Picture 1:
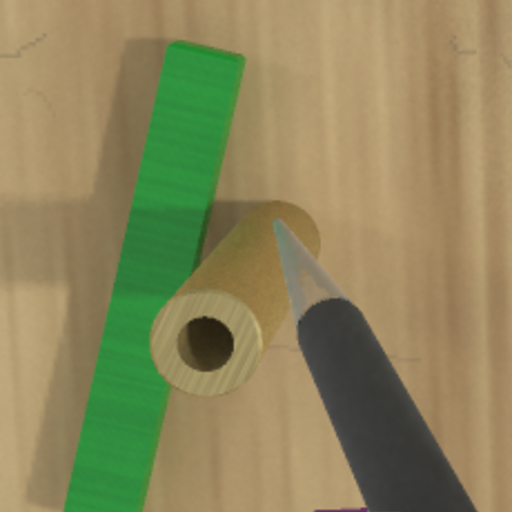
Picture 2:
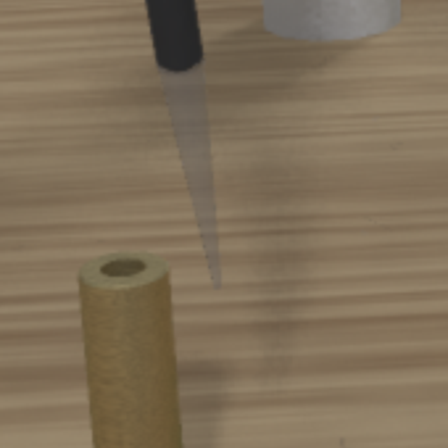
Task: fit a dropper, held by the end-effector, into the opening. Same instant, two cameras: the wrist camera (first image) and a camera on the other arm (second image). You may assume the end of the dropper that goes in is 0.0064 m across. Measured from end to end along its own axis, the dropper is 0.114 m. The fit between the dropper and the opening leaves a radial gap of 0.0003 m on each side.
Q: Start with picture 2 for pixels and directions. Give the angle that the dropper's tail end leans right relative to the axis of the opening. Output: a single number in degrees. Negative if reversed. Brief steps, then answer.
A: Tip at [217, 286]
30 mm back along its center line: [190, 123]
If it were straight, that would be at [204, 96]
The difference has a component of 17.3 px left
At about 7.05 px/mm, that's 17.3 / 7.05 = 2.5 mm
Its tail end leans asin(2.5 / 30) = 5° that way, so its tip points right
Answer: -5

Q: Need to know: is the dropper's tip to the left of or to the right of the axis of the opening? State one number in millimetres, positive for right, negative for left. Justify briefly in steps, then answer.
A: Tip at [217, 286], opening at [123, 267]
Gap along the axis ≈ 0.3 mm
Pushed straight in, it lands at [217, 288]
Its miss has a component of 92.6 px right
Scale that way ≈ 6.67 px/mm
Offset = 92.6 / 6.67 = 13.9 mm
Answer: 13.9

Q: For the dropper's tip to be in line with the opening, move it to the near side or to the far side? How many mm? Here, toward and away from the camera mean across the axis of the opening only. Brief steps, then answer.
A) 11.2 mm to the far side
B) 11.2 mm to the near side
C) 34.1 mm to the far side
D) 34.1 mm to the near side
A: Picture 2: tip at [217, 286], opening at [123, 267]
Picture 1: tip at [278, 223], opening at [205, 344]
Let g be the gap along the axis, d the offset away from picture 2's camera, and s the offset to the right in picture 2
s ≈ 13.9 mm
In picture 2 it looks -4.2 mm out along the axis: 0.92 g + 0.39 d - 0.01 s = -4.2
In picture 1 it looks -1.3 mm across the axis (right is positive): -0.73 d - 0.68 s = -1.3
Solving: g = 0.3 mm, d = -11.2 mm
Answer: A

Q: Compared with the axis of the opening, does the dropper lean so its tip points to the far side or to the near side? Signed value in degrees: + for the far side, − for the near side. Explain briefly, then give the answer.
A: If it were straight, the dropper would be seen about 66° from end-on
It's seen about 51° from end-on
Its tail end leans 66 - 51 = 15° to the near side, so its tip points to the far side
Answer: 15

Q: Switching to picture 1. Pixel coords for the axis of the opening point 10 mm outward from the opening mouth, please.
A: [187, 370]

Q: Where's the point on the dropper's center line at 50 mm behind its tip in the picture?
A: [347, 363]

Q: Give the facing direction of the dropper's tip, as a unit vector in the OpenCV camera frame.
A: [-0.31, -0.14, 0.94]

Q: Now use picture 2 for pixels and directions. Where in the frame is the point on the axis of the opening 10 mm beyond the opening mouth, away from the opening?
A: [118, 207]

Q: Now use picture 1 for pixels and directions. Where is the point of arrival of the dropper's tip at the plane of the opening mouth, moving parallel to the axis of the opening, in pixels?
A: [278, 222]

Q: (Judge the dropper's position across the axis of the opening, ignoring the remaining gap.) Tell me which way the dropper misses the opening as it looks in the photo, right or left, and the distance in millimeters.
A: Right, 9.3 millimeters

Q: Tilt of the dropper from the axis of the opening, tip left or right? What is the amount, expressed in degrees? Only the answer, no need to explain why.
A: Left, 16°

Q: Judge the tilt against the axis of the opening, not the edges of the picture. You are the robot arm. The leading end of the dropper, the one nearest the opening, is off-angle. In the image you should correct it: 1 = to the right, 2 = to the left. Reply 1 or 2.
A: 1
